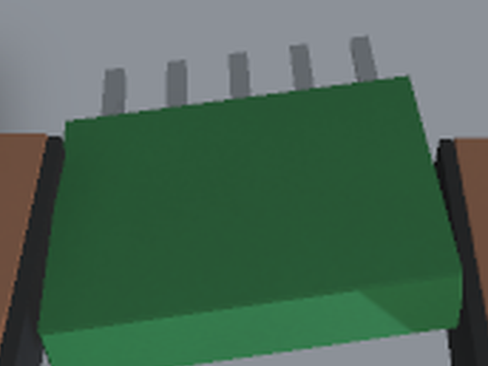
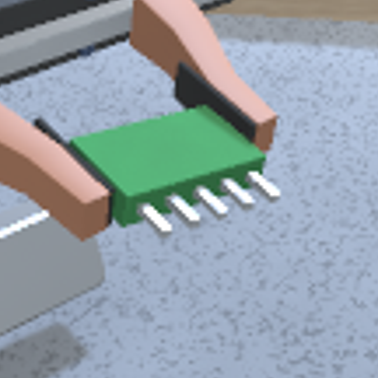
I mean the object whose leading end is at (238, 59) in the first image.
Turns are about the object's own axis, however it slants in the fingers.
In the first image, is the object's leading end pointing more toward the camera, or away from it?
Away

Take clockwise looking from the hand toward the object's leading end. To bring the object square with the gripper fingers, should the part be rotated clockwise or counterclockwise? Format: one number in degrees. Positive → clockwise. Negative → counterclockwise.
7

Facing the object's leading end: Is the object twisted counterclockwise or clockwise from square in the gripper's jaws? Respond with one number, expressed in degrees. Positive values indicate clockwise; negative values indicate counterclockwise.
7

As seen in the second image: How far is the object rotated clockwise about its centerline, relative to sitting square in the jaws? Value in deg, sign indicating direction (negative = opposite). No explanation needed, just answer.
7
